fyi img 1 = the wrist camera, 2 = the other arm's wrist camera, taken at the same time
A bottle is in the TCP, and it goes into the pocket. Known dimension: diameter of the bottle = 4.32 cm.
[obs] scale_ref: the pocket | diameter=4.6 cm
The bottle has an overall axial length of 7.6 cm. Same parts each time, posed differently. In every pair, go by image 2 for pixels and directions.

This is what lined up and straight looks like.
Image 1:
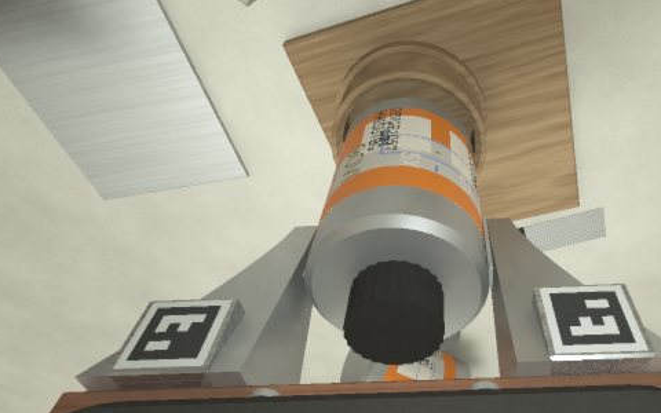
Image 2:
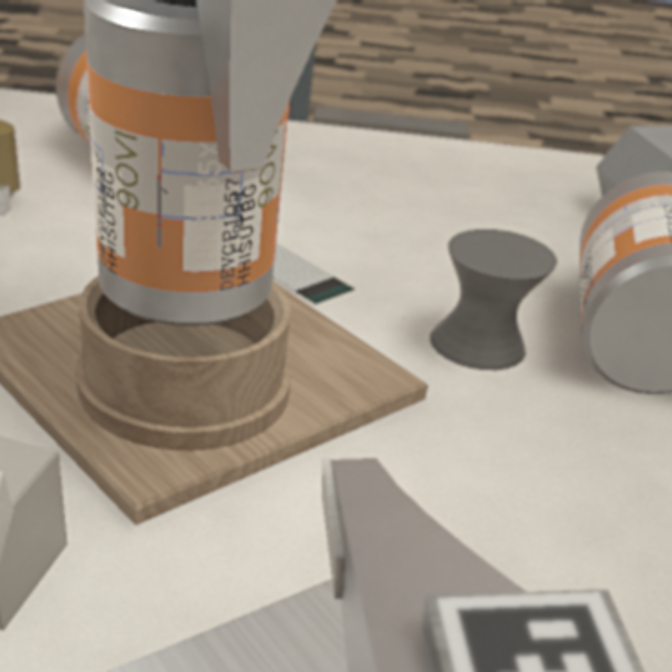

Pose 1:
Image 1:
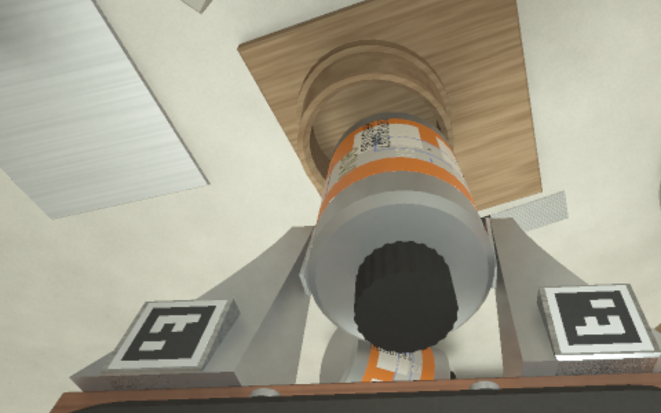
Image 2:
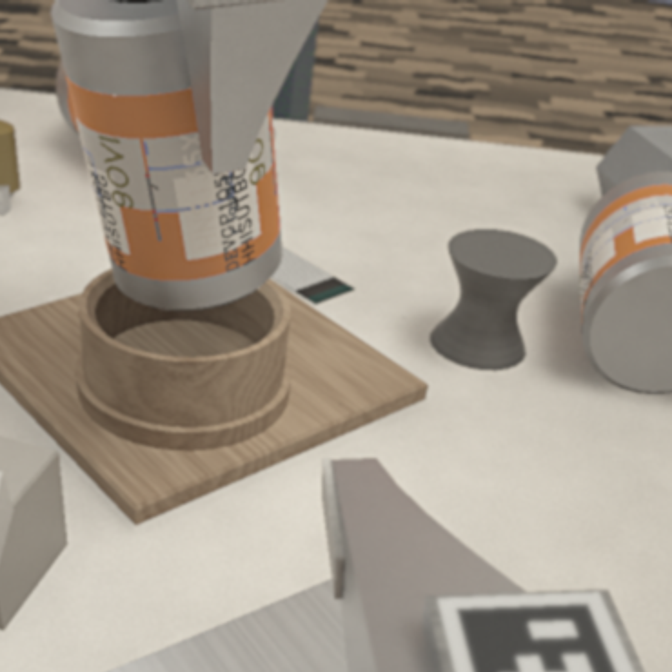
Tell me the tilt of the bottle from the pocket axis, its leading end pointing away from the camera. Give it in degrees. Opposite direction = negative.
4

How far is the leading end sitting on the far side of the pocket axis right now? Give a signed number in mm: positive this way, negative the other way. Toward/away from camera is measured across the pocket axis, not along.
6

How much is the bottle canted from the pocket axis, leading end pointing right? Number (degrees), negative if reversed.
10

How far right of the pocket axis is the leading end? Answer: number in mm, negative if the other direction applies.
3
